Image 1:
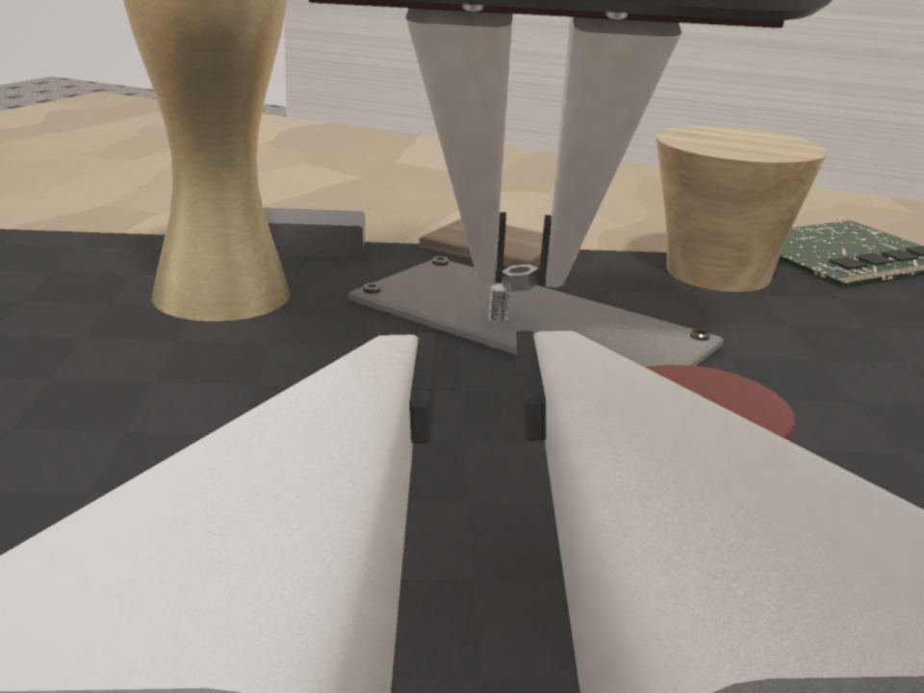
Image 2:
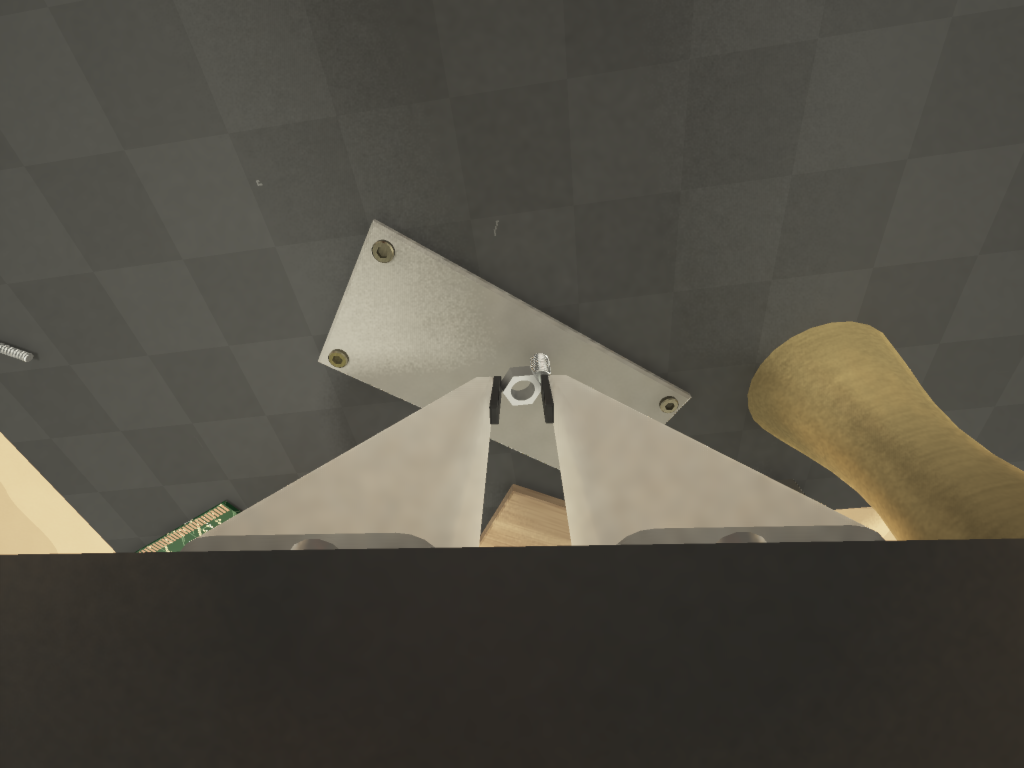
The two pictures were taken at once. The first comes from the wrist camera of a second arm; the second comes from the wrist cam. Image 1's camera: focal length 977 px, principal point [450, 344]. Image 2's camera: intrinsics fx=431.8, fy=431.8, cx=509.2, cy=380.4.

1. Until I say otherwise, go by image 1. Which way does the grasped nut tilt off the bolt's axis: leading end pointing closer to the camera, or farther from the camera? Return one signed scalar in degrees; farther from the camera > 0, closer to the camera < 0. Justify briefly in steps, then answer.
If it were straight, the grasped nut would be seen about 70° from end-on
It's seen about 72° from end-on
Its back end leans 72 - 70 = 2° farther from the camera, so its leading end points closer to the camera
So: -2
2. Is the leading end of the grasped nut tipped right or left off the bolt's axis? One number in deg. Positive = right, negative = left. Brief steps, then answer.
Leading end at [521, 286]
10 mm back along its center line: [517, 254]
If it were straight, that would be at [523, 254]
The difference has a component of 5.9 px left
At about 3.35 px/mm, that's 5.9 / 3.35 = 1.8 mm
Its back end leans asin(1.8 / 10) = 10° that way, so its leading end points right
So: 10
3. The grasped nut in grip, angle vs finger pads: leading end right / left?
right
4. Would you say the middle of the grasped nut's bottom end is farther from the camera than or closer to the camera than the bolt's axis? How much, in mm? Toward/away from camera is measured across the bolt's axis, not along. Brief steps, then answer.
Image 1: leading end at [521, 286], bolt at [500, 287]
Image 2: leading end at [519, 380], bolt at [541, 378]
Let g be the gap along the axis, d the offset away from image 1's camera, and s the offset to the right in image 1
s ≈ 6.3 mm
In image 1 it looks 0.9 mm out along the axis: 0.94 g + 0.35 d = 0.9
In image 2 it looks -0.2 mm out along the axis: 0.53 g + 0.85 d - 0.09 s = -0.2
Solving: g = 1.0 mm, d = -0.2 mm
So: 0.2 mm closer
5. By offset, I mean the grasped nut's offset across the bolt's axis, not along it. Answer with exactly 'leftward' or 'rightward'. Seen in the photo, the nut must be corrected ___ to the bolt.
leftward
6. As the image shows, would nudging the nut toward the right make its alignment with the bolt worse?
Yes
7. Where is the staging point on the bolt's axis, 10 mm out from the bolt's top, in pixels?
[502, 256]
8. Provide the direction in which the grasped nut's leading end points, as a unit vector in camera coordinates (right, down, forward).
[0.13, 0.92, 0.36]
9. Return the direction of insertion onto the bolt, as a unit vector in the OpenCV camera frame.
[-0.05, 0.91, 0.40]
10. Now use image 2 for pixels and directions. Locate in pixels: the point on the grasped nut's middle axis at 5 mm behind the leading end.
[522, 390]
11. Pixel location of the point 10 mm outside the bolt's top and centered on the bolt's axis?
[543, 398]
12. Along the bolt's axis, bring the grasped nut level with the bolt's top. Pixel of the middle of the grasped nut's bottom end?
[519, 378]
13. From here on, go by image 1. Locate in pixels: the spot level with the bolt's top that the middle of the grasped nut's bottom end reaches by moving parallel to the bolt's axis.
[521, 289]
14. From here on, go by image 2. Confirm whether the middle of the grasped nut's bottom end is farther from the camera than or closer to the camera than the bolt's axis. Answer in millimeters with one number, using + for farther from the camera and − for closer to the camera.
-0.6
